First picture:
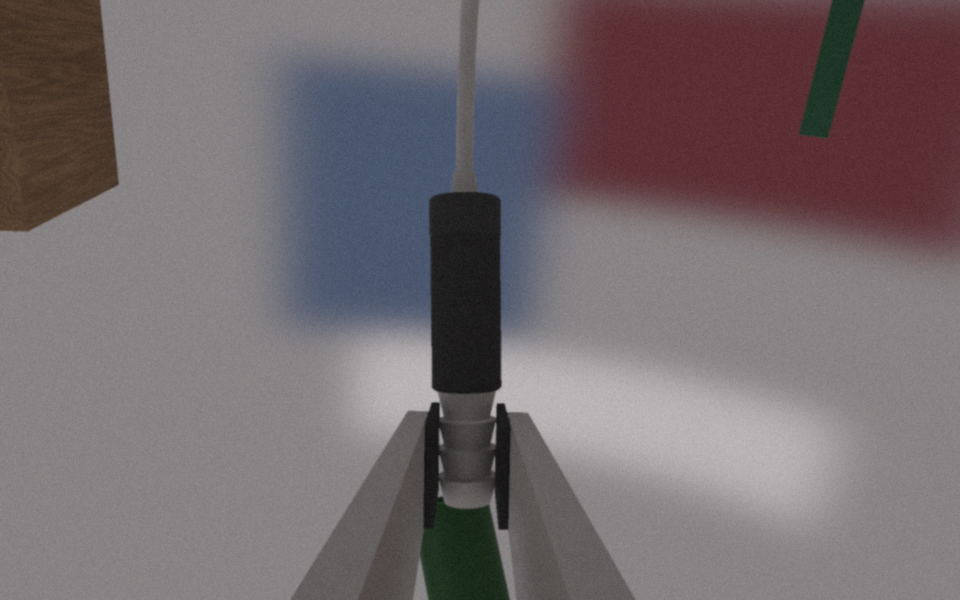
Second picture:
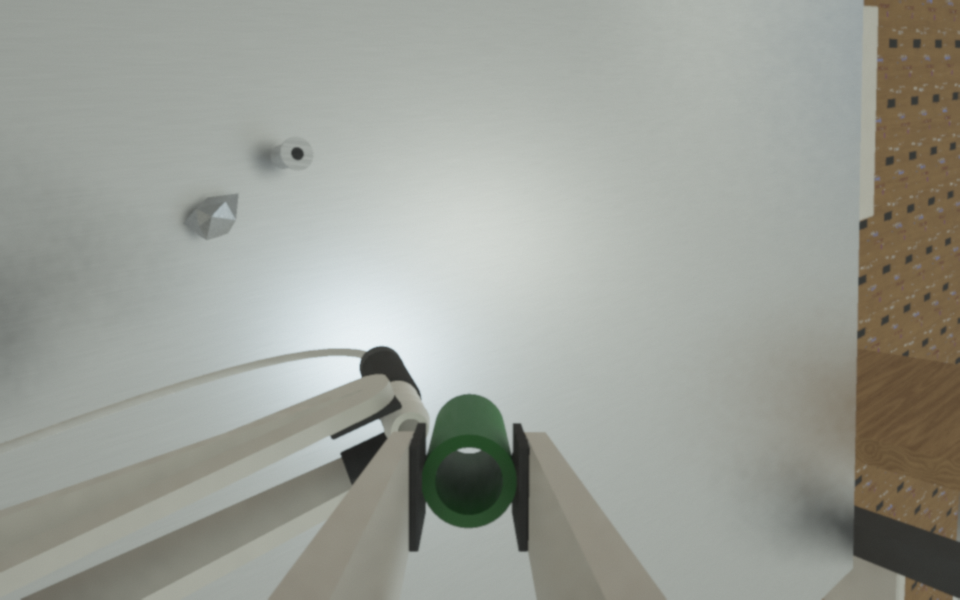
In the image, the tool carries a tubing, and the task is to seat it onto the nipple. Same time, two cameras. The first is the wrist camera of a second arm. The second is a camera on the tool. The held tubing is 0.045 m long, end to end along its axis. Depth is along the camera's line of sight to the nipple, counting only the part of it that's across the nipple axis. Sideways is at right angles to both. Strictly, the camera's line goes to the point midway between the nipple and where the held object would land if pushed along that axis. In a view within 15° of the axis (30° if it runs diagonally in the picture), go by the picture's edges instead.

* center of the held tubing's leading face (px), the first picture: (448, 497)
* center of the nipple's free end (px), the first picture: (467, 501)
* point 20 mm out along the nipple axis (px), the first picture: (468, 589)
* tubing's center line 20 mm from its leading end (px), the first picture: (465, 580)
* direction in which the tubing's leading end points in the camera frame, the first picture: [-0.22, -0.96, 0.19]
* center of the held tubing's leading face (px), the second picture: (469, 428)
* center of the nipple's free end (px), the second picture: (410, 430)
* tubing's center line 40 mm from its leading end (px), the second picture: (469, 473)
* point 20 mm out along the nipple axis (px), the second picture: (423, 459)
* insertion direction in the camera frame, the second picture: [-0.27, -0.17, 0.95]
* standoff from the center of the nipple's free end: 4 mm
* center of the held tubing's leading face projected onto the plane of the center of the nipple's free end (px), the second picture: (466, 423)
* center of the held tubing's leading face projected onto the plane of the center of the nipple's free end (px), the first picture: (448, 482)
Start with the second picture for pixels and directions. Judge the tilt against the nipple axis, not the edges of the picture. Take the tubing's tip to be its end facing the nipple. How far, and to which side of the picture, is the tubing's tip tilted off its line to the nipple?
9° to the right
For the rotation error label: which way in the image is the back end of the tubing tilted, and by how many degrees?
Left, 9°
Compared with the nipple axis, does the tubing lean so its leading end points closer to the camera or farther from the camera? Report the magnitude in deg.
farther, 14 degrees
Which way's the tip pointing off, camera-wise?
Away from the camera.
